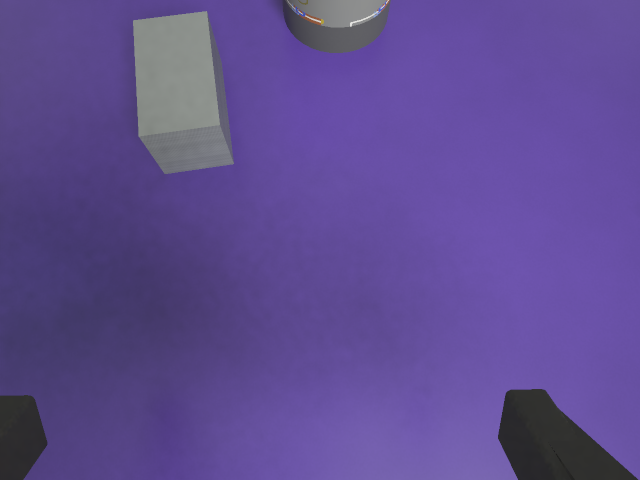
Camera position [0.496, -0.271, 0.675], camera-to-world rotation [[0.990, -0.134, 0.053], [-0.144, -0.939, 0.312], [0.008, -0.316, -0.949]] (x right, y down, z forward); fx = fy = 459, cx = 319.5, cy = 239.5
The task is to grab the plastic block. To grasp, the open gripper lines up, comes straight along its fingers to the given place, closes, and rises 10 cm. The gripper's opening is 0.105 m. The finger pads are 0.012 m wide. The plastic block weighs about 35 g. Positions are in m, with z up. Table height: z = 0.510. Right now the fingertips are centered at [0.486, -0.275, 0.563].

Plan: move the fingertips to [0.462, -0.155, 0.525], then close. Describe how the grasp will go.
It's held firmly, and lifts cleanly.

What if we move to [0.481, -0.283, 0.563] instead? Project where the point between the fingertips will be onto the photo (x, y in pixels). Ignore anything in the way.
[256, 458]

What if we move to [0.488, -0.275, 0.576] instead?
[277, 419]
